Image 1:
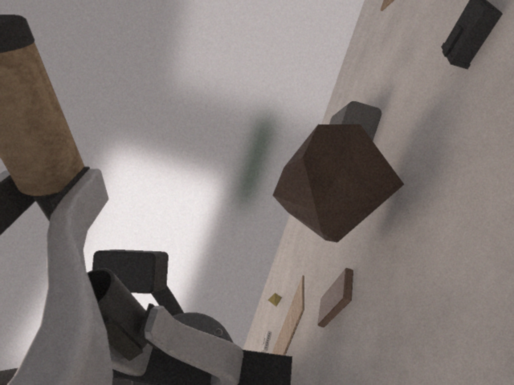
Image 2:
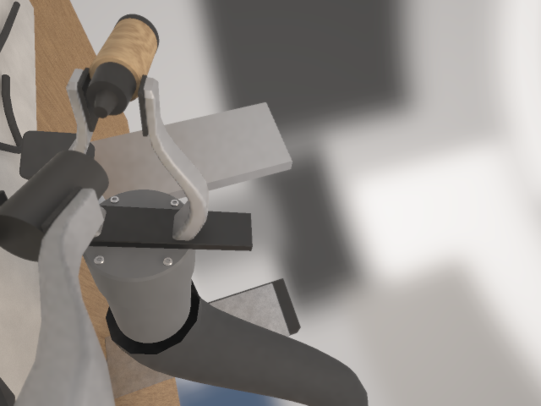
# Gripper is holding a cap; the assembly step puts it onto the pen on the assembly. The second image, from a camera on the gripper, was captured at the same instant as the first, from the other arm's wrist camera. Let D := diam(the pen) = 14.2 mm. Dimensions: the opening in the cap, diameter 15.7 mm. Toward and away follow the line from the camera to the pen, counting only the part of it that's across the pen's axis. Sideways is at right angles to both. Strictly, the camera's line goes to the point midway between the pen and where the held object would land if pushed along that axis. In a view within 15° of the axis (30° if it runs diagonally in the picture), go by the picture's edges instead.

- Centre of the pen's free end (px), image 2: (100, 112)
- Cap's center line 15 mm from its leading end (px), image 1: (112, 314)
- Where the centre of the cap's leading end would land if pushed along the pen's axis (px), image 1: (74, 265)
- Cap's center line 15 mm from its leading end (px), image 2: (54, 203)
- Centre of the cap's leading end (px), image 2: (82, 173)
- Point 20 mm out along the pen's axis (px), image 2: (81, 151)
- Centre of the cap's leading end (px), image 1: (87, 290)
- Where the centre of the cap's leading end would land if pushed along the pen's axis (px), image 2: (92, 149)
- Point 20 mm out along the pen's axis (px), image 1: (97, 269)
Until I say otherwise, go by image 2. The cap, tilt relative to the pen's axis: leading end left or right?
Right
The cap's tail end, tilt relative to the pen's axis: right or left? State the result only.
Left
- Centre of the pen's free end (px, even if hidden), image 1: (78, 230)
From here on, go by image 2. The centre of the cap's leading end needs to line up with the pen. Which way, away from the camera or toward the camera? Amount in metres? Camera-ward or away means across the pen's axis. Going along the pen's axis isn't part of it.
0.0161 m toward
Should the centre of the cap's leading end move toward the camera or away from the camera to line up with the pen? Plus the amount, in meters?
0.0161 m toward
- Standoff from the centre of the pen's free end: 0.0123 m
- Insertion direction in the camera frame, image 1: [-0.03, -0.80, -0.60]
